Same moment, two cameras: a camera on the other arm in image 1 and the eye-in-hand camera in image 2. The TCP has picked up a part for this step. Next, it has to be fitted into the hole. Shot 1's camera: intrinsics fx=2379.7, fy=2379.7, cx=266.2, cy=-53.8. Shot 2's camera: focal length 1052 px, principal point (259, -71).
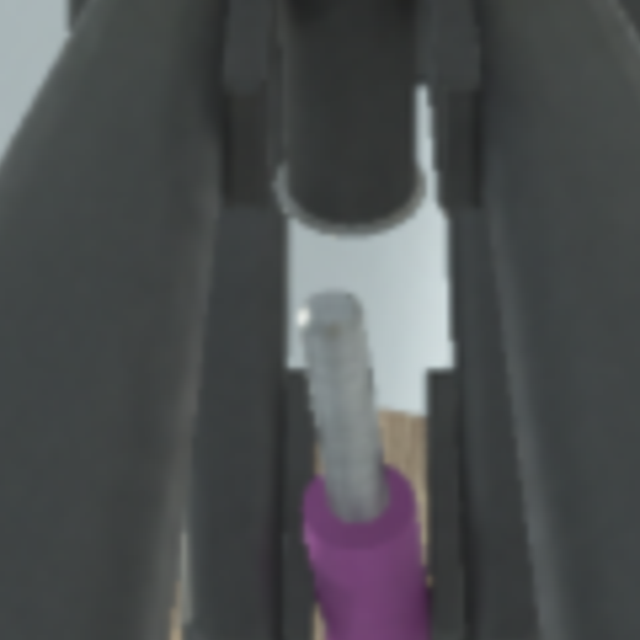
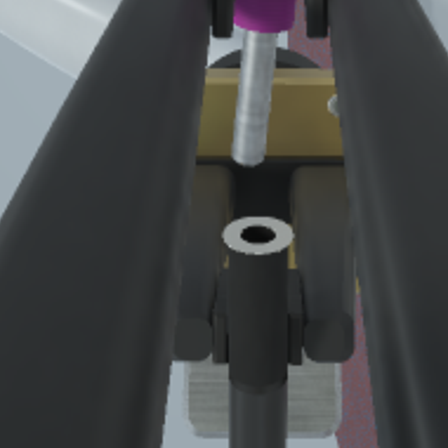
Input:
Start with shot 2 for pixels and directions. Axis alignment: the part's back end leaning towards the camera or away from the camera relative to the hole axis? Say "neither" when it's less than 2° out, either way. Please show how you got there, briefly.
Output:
Tip at (247, 160)
10 mm back along its center line: (255, 84)
If it were straight, that would be at (247, 84)
The difference has a component of 0.0 px away from the camera
At about 3.31 px/mm, that's 0.0 / 3.31 = 0.0 mm
Its back end leans asin(0.0 / 10) = 0° that way
Final answer: neither

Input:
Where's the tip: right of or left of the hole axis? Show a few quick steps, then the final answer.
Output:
Tip at (247, 160), hole at (258, 234)
Gap along the axis ≈ 10.1 mm
Pushed straight in, it lands at (247, 235)
Its miss has a component of 10.5 px left
Scale that way ≈ 8.05 px/mm
Offset = 10.5 / 8.05 = 1.3 mm
Final answer: Left
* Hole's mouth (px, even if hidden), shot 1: (351, 184)
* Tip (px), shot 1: (330, 307)
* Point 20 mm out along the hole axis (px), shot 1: (352, 420)
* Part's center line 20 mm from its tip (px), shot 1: (362, 524)
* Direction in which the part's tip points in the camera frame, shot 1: [-0.12, -0.80, -0.59]
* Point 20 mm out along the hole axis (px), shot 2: (258, 85)
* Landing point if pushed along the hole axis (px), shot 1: (328, 182)
